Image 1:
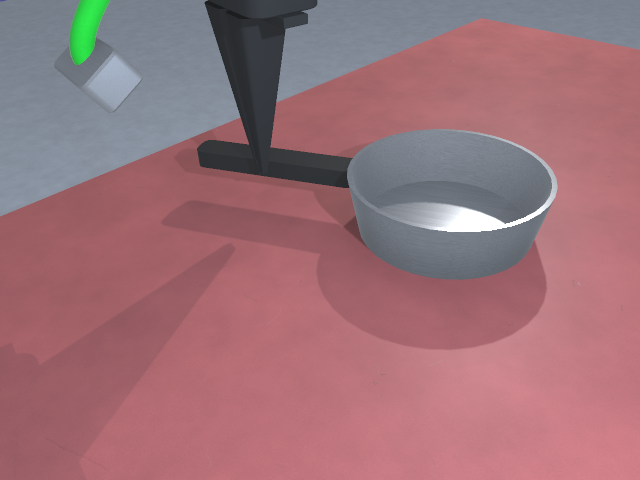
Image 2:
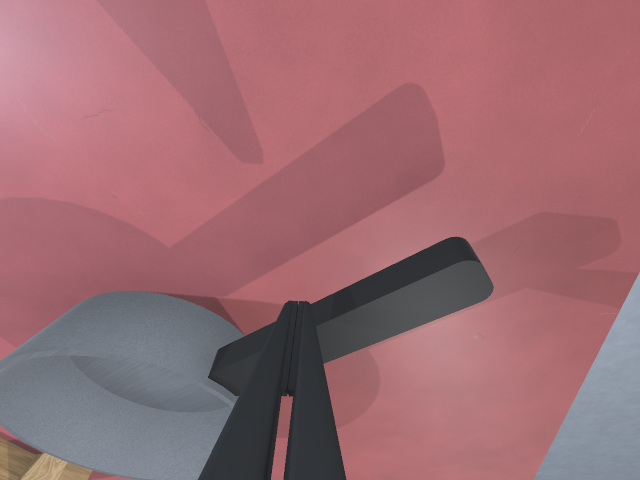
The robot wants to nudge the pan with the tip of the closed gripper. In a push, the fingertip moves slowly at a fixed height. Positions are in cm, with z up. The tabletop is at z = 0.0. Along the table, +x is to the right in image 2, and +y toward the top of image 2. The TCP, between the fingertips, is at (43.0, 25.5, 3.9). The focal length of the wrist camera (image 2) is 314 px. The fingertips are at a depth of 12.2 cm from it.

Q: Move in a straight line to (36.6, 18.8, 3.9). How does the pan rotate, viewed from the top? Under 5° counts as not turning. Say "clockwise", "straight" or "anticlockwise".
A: straight

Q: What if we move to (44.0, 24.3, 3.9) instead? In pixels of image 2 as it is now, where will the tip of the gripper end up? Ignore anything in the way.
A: (322, 325)

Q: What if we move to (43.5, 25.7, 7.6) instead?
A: (302, 395)

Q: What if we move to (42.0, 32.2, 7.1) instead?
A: (210, 172)
